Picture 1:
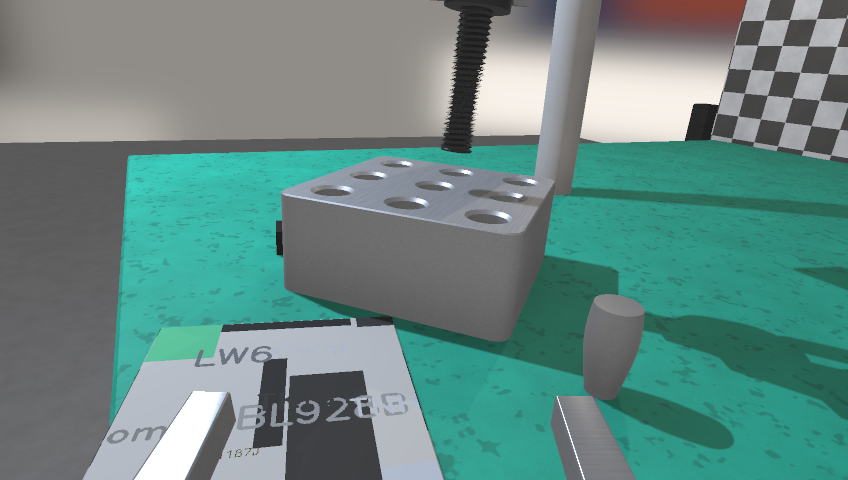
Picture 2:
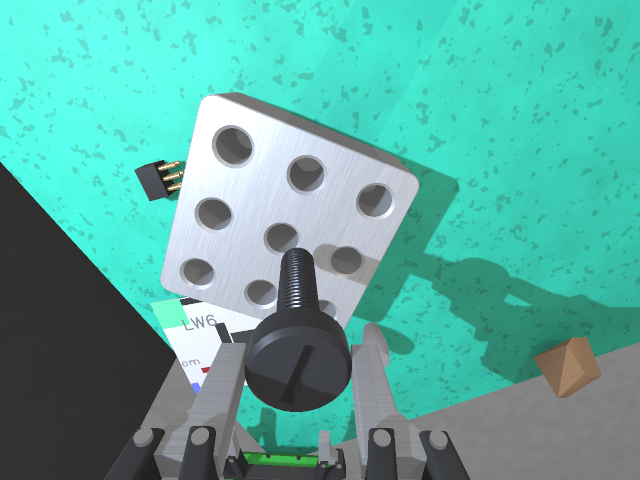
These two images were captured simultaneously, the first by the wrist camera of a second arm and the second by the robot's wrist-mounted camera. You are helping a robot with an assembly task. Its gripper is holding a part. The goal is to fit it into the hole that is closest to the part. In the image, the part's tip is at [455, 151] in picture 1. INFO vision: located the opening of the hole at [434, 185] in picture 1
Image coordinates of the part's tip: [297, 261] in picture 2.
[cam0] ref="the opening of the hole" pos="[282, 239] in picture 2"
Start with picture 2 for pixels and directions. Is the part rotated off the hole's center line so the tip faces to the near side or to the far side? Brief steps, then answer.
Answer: If it were straight, the part would be seen about 29° from end-on
It's seen about 25° from end-on
Its back end leans 29 - 25 = 4° to the near side, so its tip points to the far side
So: Far side
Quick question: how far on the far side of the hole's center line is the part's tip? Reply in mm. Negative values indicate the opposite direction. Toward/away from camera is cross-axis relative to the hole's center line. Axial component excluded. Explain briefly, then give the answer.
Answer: Picture 2: tip at [297, 261], hole at [282, 239]
Picture 1: tip at [455, 151], hole at [434, 185]
Let g be the gap along the axis, d the offset away from picture 2's camera, and s the offset to the right in picture 2
s ≈ 11.7 mm
In picture 2 it looks 10.8 mm out along the axis: 0.43 g + 0.9 d - 0.05 s = 10.8
In picture 1 it looks 21.9 mm out along the axis: 0.97 g - 0.24 d - 0.03 s = 21.9
Solving: g = 23.3 mm, d = 1.5 mm
So: 1.5
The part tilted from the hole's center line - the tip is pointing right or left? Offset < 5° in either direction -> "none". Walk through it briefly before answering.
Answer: Tip at [297, 261]
50 mm back along its center line: [298, 306]
If it were straight, that would be at [291, 312]
The difference has a component of 5.7 px right
At about 2.13 px/mm, that's 5.7 / 2.13 = 2.7 mm
Its back end leans asin(2.7 / 50) = 3° that way, so its tip points left
So: none
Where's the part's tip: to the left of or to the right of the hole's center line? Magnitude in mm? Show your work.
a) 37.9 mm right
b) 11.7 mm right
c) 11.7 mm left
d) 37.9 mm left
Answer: Tip at [297, 261], hole at [282, 239]
Gap along the axis ≈ 23.3 mm
Pushed straight in, it lands at [299, 245]
Its miss has a component of 17.6 px right
Scale that way ≈ 1.51 px/mm
Offset = 17.6 / 1.51 = 11.7 mm
So: b
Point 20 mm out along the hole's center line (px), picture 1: [436, 154]
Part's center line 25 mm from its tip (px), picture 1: [462, 109]
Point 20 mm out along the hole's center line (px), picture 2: [279, 253]
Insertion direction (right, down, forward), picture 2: [0.00, -0.42, 0.91]
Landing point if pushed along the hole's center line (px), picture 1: [452, 188]
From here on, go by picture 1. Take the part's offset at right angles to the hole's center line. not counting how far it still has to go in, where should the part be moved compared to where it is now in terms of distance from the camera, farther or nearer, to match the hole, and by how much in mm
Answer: farther, 3.0 mm
